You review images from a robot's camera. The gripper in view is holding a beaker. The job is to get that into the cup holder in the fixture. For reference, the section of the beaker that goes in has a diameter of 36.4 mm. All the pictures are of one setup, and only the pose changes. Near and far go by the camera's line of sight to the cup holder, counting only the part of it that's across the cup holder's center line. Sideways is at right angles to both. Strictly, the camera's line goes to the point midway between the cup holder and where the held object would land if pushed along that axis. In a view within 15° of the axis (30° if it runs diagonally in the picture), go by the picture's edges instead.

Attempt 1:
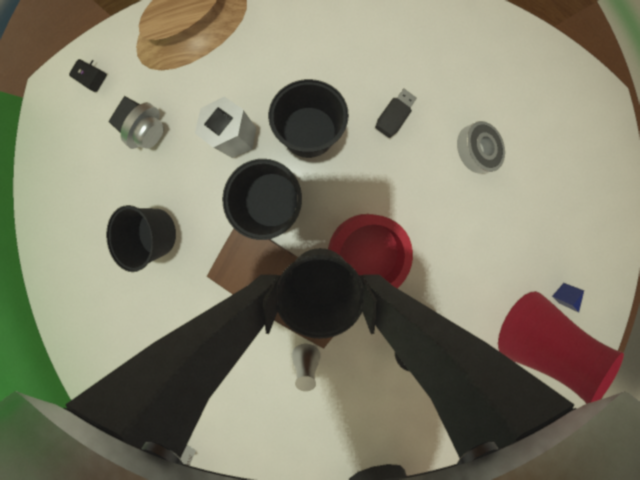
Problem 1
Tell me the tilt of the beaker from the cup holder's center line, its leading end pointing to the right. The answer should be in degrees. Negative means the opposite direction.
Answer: 2
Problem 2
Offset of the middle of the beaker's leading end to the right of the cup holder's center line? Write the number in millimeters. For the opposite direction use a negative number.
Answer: -34

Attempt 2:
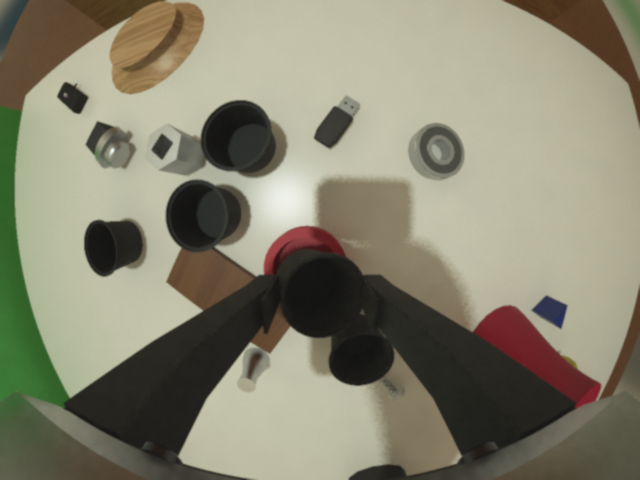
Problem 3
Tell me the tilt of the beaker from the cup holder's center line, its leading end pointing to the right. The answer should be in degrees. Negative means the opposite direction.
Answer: -18
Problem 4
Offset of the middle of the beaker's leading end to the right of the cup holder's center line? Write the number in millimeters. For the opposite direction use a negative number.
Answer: 1
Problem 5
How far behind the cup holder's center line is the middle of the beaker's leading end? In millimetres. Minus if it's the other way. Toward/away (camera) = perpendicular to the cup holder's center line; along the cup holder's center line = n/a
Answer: 3

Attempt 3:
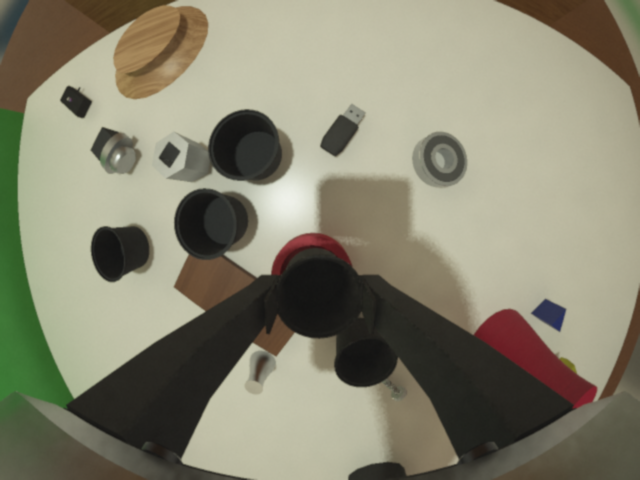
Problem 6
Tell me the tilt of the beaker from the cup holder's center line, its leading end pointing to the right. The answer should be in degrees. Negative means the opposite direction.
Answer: -5
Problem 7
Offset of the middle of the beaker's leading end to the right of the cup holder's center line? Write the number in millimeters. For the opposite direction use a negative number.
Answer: 2
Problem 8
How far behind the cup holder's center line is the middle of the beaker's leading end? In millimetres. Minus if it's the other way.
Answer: -3

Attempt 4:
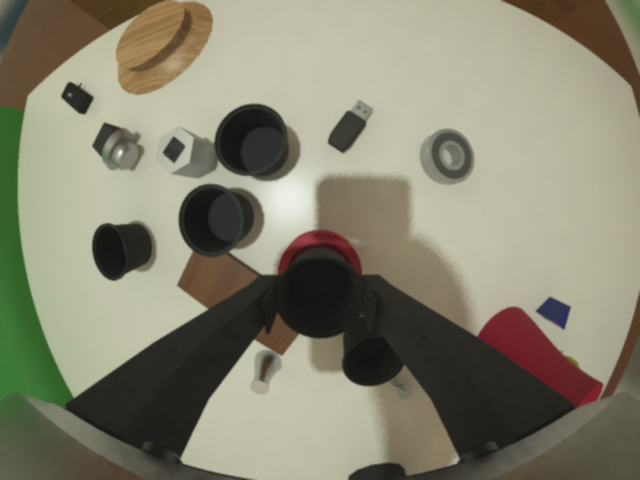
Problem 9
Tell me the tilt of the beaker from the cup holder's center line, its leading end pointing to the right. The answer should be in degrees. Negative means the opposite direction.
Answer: 0
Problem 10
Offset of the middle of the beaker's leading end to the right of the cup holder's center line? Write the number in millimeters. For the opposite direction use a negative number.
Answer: 0
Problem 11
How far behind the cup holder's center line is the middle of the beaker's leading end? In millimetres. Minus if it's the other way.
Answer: 0

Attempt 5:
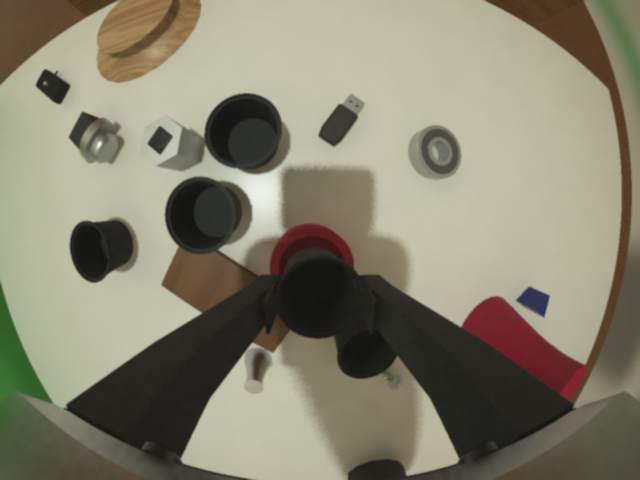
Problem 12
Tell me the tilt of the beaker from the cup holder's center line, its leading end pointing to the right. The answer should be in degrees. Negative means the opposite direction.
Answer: 0
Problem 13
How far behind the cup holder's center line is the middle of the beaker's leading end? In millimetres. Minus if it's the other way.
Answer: 3

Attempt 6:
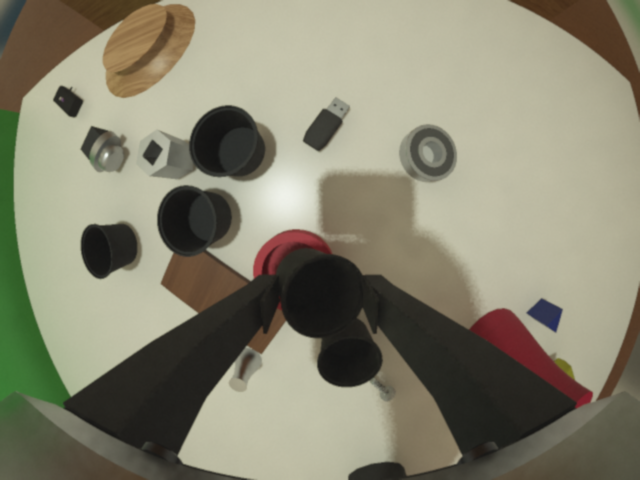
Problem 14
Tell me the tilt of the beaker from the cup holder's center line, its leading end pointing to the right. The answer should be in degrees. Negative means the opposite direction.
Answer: -19
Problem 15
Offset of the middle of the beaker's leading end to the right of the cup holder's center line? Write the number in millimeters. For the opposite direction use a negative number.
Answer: 7

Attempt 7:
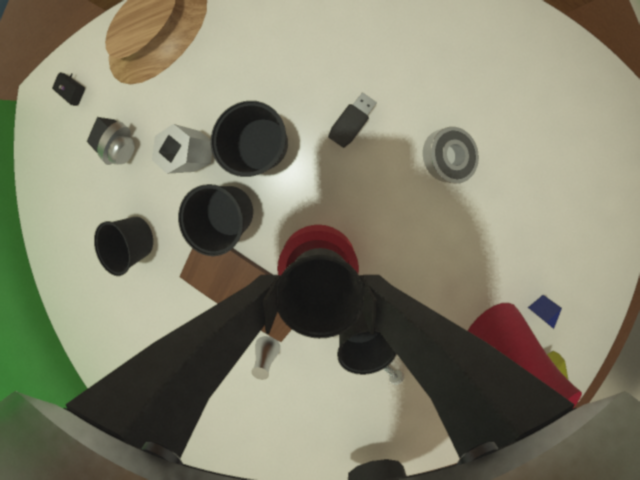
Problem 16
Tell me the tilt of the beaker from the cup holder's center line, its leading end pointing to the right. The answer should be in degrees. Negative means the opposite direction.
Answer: 0
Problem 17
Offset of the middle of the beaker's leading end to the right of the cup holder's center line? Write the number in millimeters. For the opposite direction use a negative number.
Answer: 1
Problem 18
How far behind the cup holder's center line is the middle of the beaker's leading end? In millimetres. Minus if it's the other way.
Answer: 0

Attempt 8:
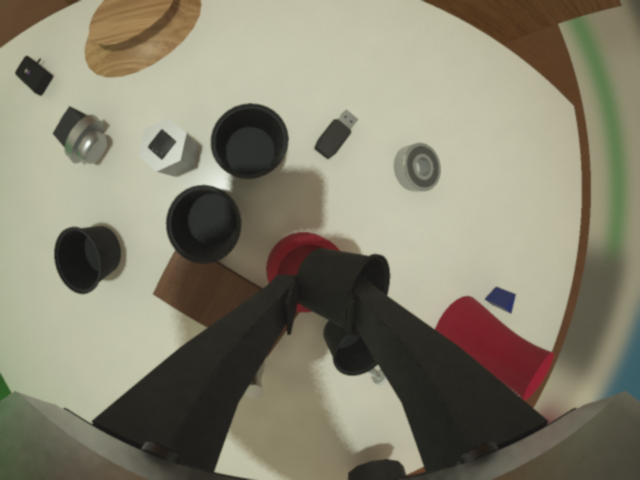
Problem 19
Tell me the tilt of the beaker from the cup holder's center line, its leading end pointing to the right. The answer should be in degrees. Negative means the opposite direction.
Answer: -33
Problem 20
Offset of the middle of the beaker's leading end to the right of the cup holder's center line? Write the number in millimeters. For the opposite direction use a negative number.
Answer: 0
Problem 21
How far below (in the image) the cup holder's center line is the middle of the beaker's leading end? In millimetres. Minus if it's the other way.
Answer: -4
